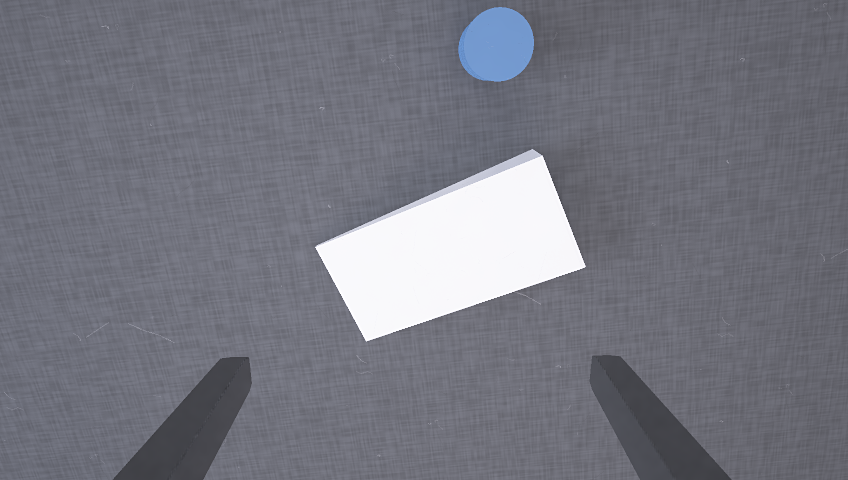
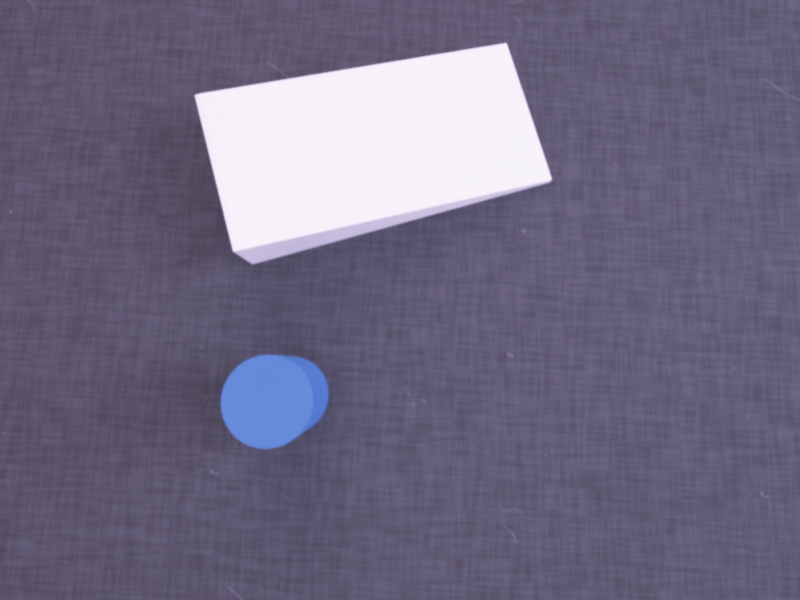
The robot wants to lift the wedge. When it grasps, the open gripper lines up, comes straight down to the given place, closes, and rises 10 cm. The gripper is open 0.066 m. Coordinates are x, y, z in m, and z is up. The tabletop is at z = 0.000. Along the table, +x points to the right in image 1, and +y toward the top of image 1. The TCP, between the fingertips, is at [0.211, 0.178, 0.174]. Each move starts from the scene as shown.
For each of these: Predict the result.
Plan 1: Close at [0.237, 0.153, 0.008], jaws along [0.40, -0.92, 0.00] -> It's held firmly, and lifts cleanly.
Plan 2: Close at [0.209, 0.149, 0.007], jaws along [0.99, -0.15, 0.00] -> A finger hits the wedge on the way in.
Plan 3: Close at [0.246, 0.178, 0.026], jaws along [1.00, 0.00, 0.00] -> The fingers miss it, and close on air.
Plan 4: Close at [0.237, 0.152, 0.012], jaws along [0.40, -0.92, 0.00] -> It's held firmly, and lifts cleanly.
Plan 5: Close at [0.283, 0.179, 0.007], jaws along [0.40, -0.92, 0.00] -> The fingers miss it, and close on air.
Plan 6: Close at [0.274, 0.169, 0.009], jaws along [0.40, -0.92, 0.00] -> It's held firmly, and lifts cleanly.
